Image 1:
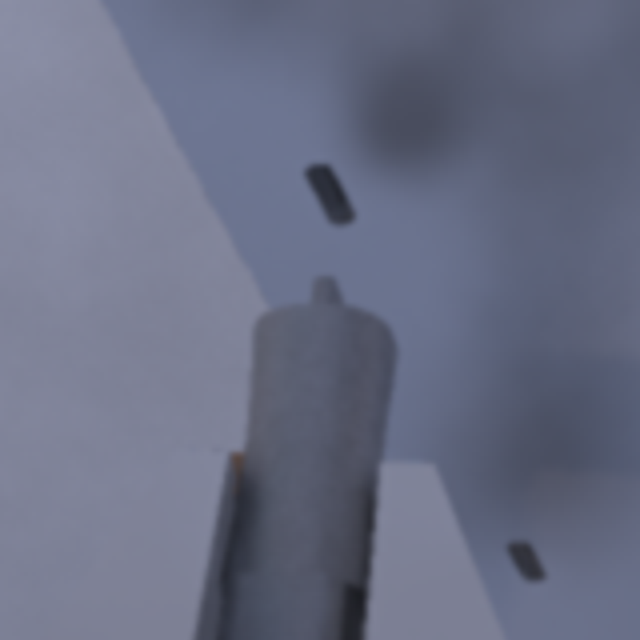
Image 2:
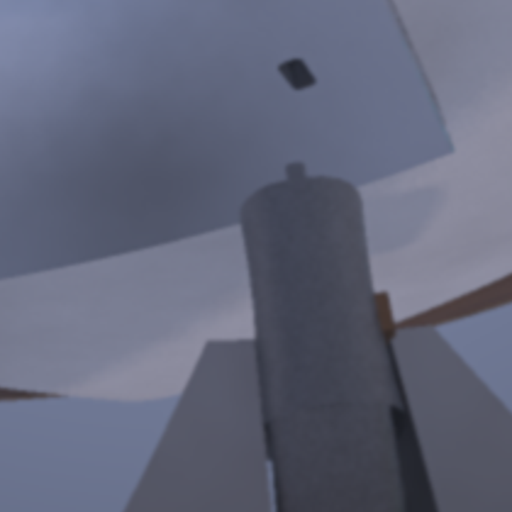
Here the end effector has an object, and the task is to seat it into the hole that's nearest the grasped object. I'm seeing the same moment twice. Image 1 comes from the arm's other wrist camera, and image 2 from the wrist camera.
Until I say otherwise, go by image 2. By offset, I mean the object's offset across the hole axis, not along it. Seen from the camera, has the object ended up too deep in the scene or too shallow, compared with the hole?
Too shallow
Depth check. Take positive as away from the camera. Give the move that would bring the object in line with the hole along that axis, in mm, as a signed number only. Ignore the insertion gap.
+1.7
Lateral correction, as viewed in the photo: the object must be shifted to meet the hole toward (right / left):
Right
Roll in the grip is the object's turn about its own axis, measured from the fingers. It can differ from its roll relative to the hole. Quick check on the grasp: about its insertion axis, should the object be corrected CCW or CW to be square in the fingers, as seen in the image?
CW
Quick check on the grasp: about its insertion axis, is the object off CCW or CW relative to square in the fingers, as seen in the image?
CCW
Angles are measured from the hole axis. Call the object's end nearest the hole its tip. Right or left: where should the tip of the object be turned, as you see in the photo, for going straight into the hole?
left
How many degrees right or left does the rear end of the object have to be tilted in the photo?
3° right.
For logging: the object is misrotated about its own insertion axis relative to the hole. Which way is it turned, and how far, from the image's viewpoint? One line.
clockwise 16 degrees
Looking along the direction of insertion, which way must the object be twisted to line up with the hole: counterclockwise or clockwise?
counterclockwise
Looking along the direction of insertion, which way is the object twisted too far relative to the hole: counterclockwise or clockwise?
clockwise
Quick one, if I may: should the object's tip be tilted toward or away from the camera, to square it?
Toward
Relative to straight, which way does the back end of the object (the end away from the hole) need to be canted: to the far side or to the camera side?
Far side
